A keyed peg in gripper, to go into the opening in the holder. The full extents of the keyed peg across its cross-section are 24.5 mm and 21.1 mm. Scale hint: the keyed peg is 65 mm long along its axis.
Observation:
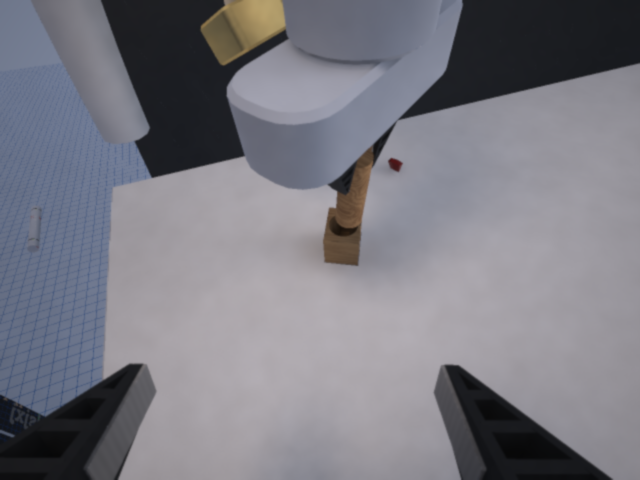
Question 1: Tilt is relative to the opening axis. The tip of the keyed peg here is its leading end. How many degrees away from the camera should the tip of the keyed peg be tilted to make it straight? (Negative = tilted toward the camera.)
-4°
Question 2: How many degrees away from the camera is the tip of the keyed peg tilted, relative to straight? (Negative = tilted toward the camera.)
4°
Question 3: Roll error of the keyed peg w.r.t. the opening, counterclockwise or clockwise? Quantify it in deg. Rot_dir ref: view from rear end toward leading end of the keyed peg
clockwise, 29°
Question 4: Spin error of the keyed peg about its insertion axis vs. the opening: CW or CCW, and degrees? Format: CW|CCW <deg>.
CW 29
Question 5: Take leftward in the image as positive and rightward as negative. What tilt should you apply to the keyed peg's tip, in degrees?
-3°
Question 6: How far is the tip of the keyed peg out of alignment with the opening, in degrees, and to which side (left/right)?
3 degrees, left
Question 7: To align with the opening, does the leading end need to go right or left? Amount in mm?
left, 4.0 mm
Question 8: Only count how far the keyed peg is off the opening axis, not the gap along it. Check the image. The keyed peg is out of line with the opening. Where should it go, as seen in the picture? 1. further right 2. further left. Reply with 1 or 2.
2
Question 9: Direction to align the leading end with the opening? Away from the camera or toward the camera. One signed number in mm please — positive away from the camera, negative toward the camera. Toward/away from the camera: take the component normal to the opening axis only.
0.4
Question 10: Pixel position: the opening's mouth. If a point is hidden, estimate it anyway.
(343, 224)
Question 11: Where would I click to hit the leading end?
(348, 217)
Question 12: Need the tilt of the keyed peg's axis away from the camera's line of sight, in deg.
36°
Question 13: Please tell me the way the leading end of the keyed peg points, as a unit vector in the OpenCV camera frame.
[0.00, 0.52, 0.85]
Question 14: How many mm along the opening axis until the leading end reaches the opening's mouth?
10.4 mm
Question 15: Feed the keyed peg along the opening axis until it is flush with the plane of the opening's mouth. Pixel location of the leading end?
(348, 225)
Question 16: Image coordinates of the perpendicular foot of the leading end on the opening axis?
(343, 216)
